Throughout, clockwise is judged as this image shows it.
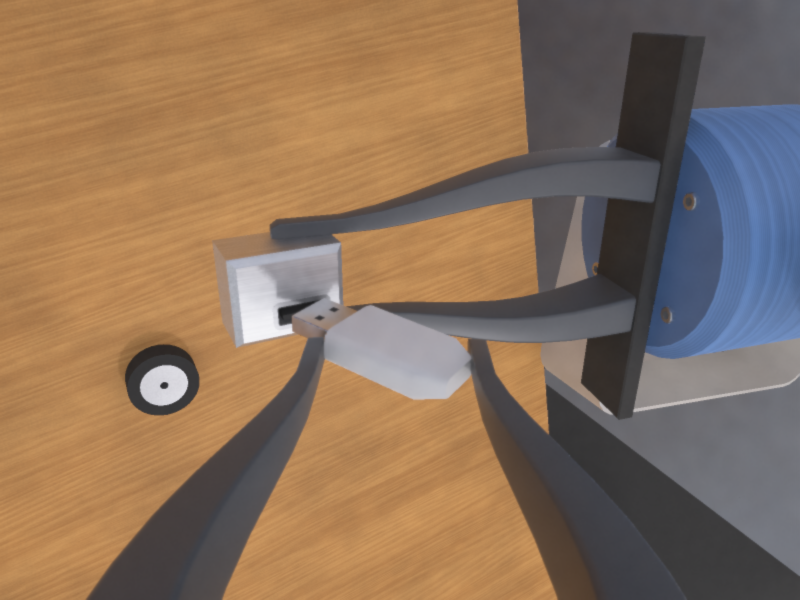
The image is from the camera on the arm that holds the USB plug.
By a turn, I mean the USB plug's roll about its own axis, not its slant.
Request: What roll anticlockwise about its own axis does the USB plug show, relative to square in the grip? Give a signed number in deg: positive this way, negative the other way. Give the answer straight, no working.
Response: -7
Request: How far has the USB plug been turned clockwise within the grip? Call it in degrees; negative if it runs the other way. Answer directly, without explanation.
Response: 7
